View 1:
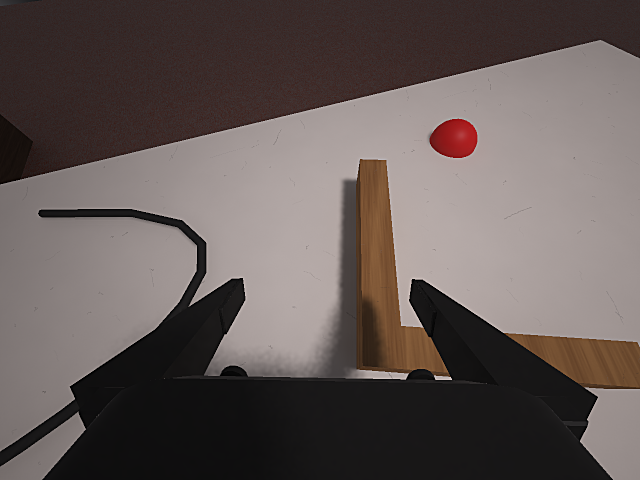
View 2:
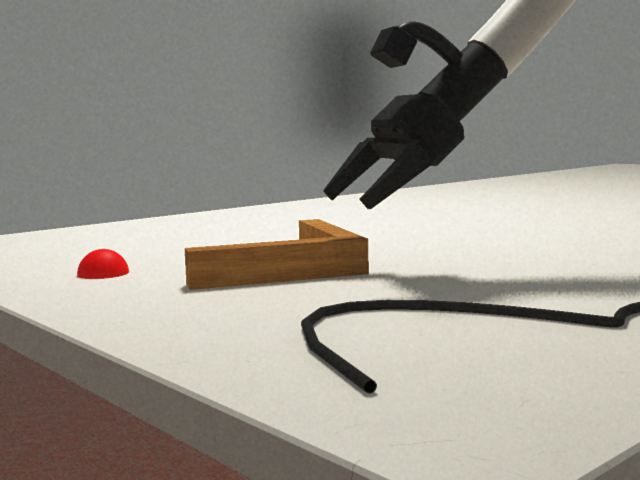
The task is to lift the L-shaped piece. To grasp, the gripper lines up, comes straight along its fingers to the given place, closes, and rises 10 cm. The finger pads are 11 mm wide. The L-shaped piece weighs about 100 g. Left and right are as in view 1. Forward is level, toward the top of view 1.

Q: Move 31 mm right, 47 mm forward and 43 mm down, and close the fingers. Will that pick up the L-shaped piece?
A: Yes.
